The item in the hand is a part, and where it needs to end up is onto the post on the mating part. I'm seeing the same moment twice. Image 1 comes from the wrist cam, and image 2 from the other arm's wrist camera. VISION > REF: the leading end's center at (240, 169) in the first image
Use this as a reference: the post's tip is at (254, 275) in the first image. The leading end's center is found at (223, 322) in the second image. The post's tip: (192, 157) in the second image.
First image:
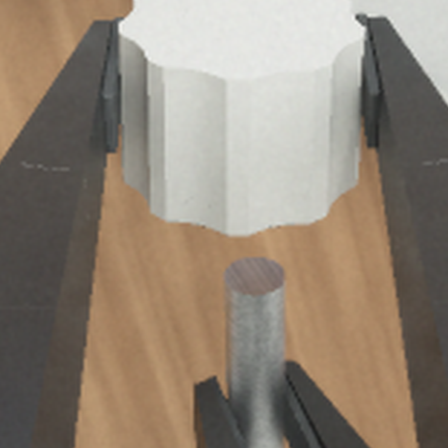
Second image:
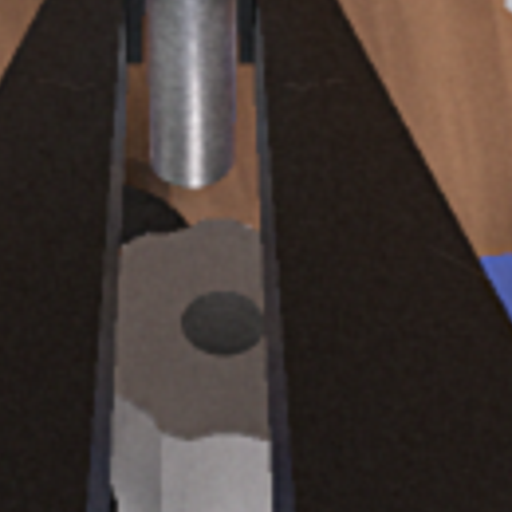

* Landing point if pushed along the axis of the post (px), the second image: (223, 180)
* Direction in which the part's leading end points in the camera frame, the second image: [0.02, -0.81, -0.59]
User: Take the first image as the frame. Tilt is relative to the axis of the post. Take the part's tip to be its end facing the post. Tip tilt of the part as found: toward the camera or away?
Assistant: As found, the tip is tilted 3° toward the camera.
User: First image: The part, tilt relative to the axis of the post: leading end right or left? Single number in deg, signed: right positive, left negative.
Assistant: -1
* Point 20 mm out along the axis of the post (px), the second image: (194, 307)
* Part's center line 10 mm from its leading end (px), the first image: (241, 96)
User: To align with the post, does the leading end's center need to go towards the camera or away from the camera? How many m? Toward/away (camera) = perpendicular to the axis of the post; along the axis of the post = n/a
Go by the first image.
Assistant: 0.0038 m away
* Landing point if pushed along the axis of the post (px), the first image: (242, 295)
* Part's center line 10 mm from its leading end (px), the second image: (219, 389)
